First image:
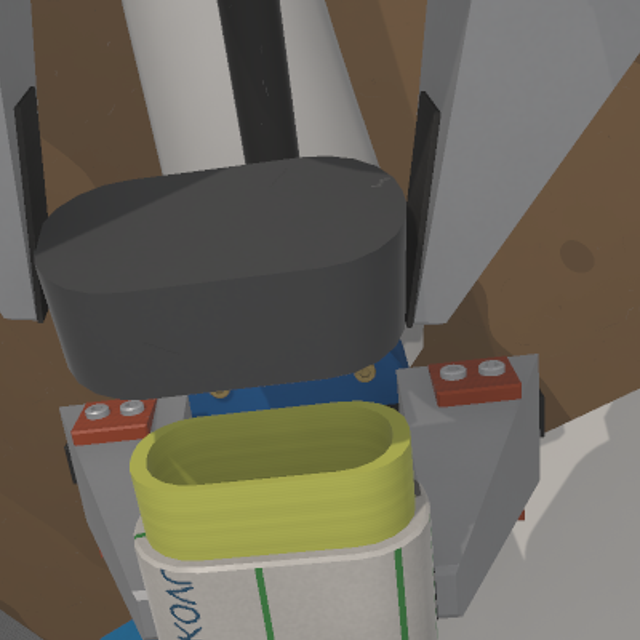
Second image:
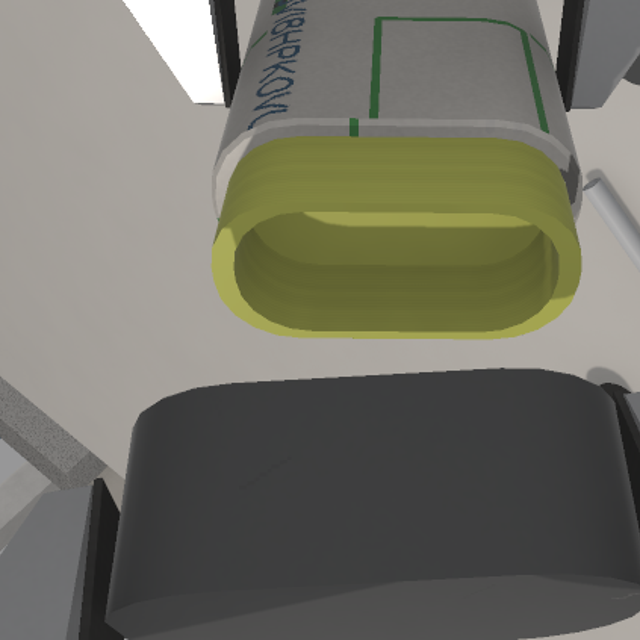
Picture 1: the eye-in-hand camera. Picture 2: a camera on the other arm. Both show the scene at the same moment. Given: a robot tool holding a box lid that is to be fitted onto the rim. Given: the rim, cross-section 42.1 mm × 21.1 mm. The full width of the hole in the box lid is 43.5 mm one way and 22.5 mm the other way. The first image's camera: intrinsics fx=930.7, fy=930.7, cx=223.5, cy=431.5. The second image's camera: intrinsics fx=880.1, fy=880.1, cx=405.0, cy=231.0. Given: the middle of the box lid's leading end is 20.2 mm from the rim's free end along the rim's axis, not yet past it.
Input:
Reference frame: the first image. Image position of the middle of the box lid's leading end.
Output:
(233, 328)
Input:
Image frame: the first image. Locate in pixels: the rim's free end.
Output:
(267, 443)
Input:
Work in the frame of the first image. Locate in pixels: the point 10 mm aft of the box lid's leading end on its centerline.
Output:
(224, 268)
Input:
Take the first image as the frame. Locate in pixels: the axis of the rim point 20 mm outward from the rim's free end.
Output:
(248, 322)
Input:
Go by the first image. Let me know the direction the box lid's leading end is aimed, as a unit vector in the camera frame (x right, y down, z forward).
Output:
[0.13, 0.70, 0.70]
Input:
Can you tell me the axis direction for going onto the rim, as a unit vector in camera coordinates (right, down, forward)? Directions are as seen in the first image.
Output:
[0.16, 0.85, 0.50]
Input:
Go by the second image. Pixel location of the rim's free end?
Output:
(396, 275)
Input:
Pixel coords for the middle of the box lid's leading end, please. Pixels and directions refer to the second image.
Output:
(376, 431)
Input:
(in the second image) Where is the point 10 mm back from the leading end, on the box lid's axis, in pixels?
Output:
(378, 534)
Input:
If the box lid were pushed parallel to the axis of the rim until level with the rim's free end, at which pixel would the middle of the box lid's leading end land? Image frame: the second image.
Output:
(380, 288)
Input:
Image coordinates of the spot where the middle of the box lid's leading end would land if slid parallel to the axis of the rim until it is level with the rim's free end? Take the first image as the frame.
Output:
(254, 452)
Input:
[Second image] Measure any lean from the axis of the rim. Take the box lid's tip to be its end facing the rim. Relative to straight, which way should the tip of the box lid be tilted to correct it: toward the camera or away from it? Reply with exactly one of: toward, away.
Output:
away
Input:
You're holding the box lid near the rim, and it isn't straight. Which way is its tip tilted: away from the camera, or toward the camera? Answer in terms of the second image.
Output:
toward
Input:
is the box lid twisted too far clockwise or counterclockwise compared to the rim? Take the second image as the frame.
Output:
counterclockwise
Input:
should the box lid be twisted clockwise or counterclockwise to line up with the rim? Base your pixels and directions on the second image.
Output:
clockwise
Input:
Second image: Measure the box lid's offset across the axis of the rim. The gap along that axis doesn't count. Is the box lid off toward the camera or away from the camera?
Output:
away from the camera
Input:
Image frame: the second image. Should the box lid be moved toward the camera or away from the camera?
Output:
toward the camera
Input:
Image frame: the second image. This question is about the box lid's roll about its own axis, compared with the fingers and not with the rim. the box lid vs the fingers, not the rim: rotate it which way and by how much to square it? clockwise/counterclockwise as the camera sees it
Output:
clockwise, 2°
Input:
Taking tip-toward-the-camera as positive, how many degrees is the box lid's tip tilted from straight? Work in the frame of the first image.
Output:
-15 degrees
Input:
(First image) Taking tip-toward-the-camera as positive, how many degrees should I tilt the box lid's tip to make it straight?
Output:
15 degrees
